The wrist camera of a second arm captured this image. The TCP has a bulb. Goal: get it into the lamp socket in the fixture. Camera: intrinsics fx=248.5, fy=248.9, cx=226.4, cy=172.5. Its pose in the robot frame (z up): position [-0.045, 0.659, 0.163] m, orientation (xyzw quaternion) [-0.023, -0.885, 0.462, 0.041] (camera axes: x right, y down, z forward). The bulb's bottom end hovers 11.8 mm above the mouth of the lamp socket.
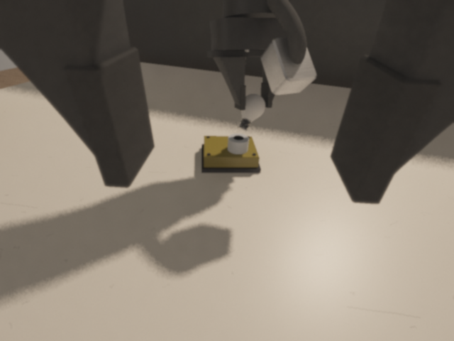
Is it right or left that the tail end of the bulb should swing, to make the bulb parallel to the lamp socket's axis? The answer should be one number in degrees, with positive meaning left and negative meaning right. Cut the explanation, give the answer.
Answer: 19.8
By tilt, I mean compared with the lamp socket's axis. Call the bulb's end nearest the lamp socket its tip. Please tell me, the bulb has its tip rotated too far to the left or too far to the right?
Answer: Too far to the left.
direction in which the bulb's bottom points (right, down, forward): [-0.42, 0.90, 0.10]
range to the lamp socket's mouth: 29.0 cm
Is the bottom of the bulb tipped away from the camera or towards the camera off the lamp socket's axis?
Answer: towards
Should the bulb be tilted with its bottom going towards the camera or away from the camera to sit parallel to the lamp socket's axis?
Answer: away
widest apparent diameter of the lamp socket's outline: 11 px
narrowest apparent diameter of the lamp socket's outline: 5 px
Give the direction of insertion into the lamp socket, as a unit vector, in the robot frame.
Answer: [0.00, 0.00, -1.00]
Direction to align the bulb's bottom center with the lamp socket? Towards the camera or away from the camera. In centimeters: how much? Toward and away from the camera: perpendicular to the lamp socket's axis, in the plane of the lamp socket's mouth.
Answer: Unclear from this view: somewhere between 0.10 cm towards and 1.10 cm away. A closer look or another angle would help.
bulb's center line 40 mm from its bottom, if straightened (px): (245, 93)
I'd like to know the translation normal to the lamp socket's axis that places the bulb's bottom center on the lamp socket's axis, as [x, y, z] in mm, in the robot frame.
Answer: [3.0, -2.3, 0.0]
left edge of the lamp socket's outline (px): (233, 137)
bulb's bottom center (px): (242, 129)
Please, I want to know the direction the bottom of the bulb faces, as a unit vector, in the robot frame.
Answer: [0.41, 0.40, -0.82]
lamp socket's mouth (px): (238, 137)
